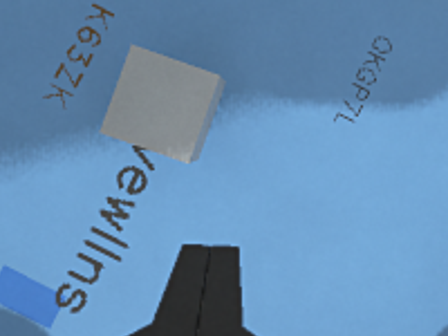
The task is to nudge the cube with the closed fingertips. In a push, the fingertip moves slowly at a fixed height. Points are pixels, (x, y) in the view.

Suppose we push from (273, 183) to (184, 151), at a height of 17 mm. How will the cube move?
It slides, and turns clockwise by about 15° (seen from above).
